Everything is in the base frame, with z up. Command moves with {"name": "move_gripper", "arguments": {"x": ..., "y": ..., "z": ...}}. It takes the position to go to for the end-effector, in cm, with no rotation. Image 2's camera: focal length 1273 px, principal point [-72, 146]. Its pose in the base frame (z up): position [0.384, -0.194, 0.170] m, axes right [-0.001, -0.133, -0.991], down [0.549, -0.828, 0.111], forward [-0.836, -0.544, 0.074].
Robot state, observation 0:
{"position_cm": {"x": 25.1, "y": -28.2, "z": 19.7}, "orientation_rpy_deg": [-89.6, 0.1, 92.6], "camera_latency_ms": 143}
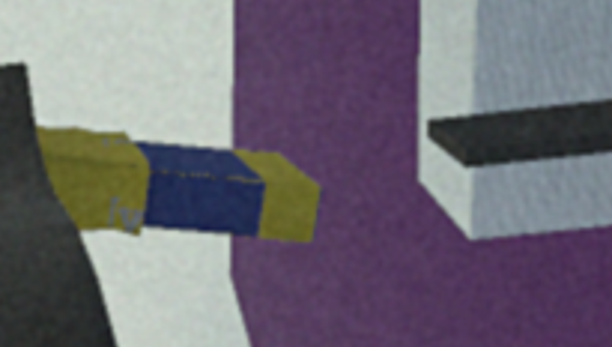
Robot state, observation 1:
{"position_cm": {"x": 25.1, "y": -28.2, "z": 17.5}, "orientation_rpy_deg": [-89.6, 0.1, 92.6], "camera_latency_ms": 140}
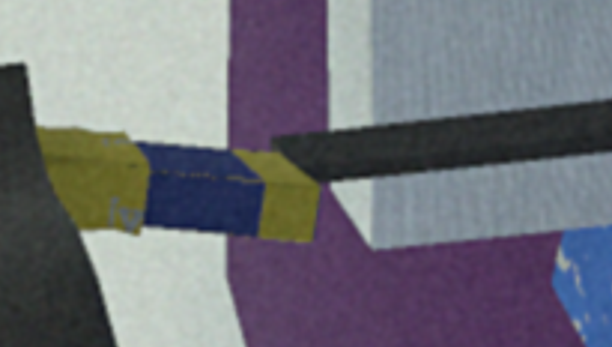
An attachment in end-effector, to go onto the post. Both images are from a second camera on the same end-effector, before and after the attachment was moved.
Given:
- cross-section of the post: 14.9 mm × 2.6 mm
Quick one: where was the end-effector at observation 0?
{"x": 25.1, "y": -28.2, "z": 19.7}
